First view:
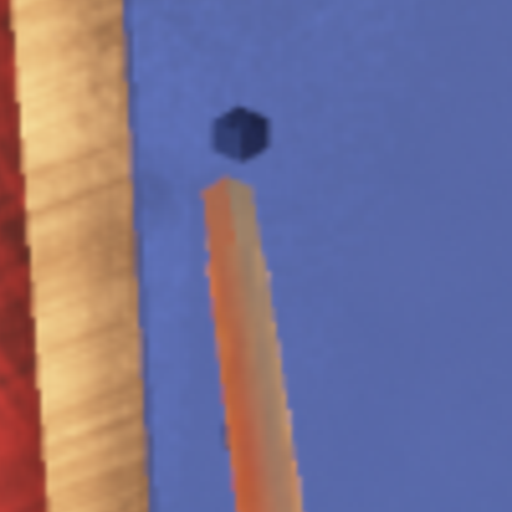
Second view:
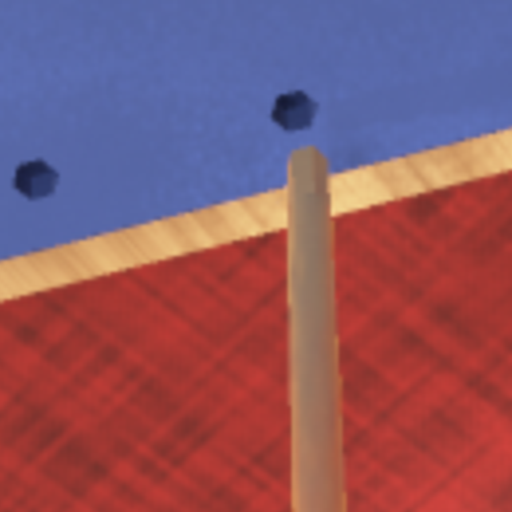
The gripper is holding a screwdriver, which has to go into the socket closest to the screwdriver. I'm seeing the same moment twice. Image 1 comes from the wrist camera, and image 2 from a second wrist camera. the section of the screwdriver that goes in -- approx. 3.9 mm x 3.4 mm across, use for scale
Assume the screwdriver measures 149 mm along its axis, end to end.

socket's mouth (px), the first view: (240, 134)
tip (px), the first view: (228, 200)
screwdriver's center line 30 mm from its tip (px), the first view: (257, 421)
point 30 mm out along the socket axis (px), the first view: (244, 357)
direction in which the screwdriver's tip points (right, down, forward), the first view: [-0.04, -0.55, 0.84]
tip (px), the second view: (307, 163)
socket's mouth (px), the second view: (294, 111)
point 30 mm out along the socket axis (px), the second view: (315, 277)
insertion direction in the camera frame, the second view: [-0.01, -0.55, 0.84]
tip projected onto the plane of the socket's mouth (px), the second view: (301, 119)
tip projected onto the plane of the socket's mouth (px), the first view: (227, 140)
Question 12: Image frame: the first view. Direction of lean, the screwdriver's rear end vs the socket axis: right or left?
right
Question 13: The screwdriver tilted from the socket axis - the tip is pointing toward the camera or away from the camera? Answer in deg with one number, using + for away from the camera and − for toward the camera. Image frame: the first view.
2
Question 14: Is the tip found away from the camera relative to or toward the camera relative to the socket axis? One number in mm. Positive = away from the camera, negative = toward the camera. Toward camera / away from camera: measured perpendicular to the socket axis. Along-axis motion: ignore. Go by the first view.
0
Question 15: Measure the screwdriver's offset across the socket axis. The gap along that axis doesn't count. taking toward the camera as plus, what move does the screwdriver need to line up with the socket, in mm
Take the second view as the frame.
+1 mm
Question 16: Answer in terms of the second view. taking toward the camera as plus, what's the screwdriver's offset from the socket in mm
-1 mm
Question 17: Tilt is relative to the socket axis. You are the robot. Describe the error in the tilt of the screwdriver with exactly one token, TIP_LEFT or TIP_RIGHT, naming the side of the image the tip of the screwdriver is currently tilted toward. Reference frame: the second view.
TIP_RIGHT
